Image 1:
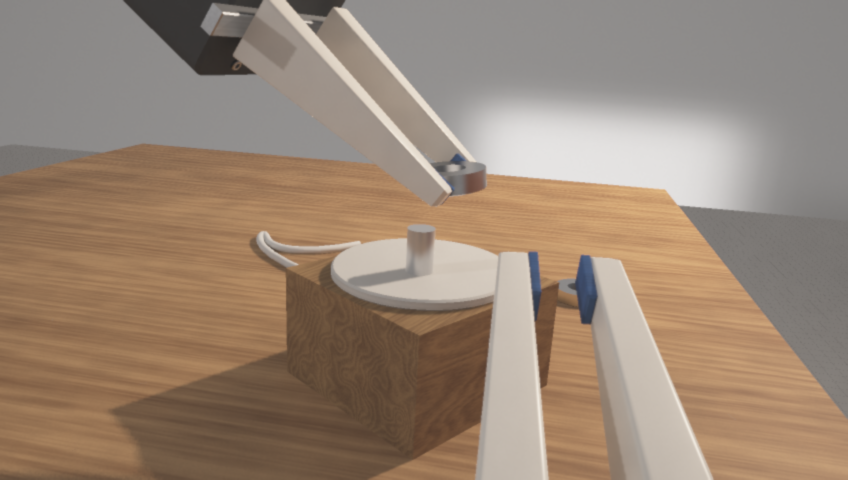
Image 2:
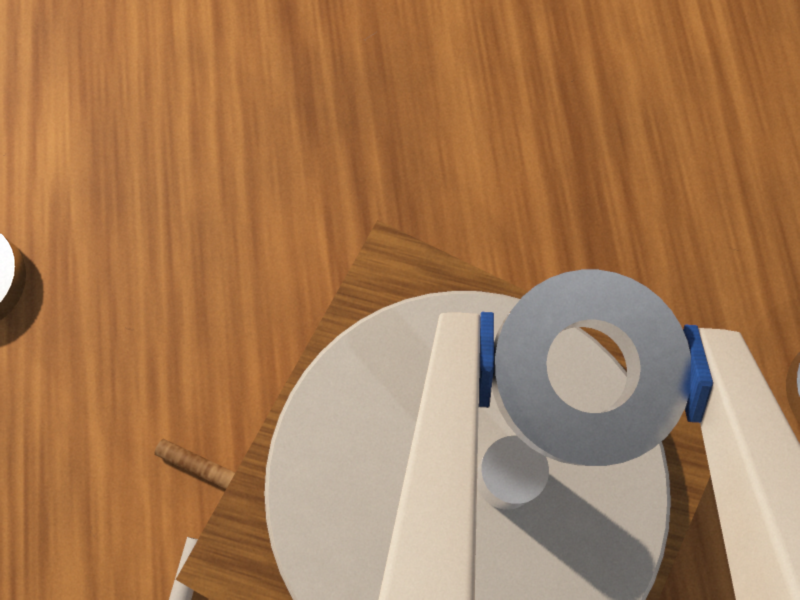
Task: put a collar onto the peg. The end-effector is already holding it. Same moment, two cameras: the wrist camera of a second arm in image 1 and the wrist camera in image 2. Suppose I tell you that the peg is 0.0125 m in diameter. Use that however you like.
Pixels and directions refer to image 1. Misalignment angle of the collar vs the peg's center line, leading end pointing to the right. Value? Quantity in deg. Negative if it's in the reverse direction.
6.6
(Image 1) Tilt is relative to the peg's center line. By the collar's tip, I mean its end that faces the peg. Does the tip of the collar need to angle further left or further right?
Further left
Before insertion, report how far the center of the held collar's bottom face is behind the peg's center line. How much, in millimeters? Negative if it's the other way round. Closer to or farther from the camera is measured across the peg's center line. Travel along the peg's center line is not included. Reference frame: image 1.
-13
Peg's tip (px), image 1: (421, 228)
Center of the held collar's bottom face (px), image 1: (449, 187)
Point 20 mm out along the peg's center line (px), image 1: (423, 183)
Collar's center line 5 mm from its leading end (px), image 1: (448, 175)
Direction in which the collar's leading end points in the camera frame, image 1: [0.06, 0.95, 0.30]
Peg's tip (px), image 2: (515, 469)
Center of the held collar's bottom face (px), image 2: (582, 370)
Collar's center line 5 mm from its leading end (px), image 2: (589, 367)
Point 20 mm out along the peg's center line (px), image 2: (526, 457)
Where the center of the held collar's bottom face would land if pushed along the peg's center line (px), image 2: (563, 394)
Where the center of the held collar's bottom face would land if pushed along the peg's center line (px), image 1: (445, 238)
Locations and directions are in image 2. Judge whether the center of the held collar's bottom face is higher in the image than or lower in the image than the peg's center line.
Higher
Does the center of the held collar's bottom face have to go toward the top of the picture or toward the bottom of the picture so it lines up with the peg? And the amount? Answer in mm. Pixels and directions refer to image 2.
Down, 14 mm
